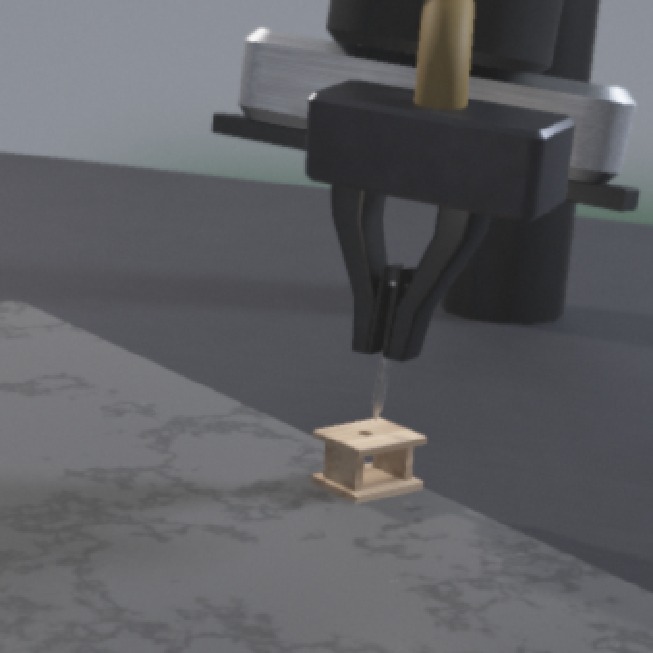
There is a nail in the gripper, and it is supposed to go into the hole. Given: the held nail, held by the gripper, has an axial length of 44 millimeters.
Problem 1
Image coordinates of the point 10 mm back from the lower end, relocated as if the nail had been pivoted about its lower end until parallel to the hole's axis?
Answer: (377, 389)
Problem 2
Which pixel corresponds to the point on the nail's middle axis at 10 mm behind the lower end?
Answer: (380, 389)
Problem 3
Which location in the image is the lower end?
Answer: (375, 420)
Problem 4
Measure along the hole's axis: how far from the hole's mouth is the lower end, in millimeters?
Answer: 3.1 mm
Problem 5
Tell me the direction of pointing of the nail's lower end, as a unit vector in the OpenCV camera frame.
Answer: [-0.16, 0.92, 0.36]
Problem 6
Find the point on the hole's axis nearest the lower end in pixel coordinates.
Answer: (365, 423)
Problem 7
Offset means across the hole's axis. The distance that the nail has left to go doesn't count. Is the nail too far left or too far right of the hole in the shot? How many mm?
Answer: Right, 2.8 mm
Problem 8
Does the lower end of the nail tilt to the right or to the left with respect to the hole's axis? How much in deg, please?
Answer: 6 degrees left
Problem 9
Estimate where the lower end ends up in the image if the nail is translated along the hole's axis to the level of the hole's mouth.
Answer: (374, 429)
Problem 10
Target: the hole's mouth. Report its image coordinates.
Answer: (365, 433)
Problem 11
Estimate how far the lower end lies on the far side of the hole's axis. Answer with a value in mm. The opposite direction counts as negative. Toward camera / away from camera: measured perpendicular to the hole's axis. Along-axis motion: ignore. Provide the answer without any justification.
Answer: +4.2
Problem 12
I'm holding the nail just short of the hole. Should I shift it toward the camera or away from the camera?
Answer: I should shift it toward the camera.
